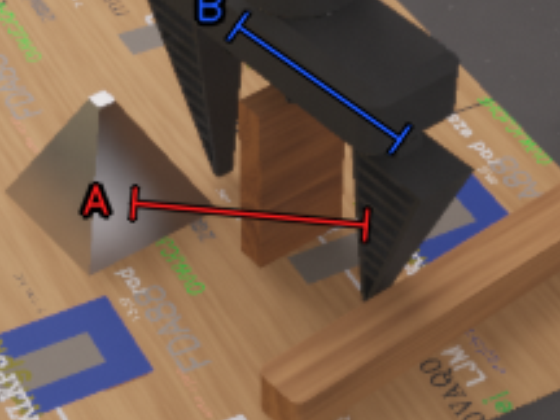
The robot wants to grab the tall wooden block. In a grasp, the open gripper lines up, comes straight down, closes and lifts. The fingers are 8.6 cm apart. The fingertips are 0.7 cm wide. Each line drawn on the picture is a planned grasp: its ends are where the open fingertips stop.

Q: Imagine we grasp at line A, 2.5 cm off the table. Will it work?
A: No.
